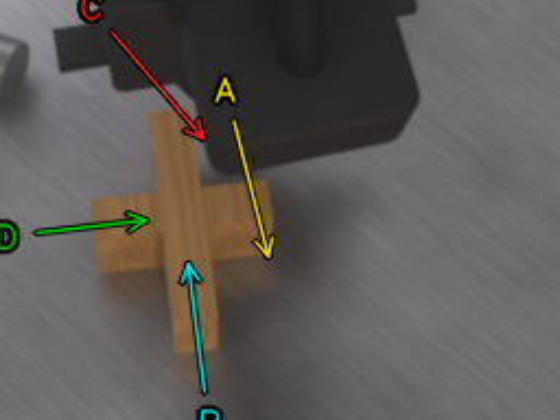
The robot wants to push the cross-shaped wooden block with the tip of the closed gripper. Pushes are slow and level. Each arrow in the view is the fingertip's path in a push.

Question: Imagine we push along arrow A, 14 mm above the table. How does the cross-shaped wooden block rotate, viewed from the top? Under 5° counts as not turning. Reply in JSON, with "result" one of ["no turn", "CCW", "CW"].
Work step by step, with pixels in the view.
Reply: The push goes from [233, 120] to [268, 256].
In the view, it goes mostly down.
The center of mass is at [182, 227].
The push's line passes right of the center of mass.
Pushing down, right of the center of mass, turns it clockwise.
Answer: {"result": "CW"}
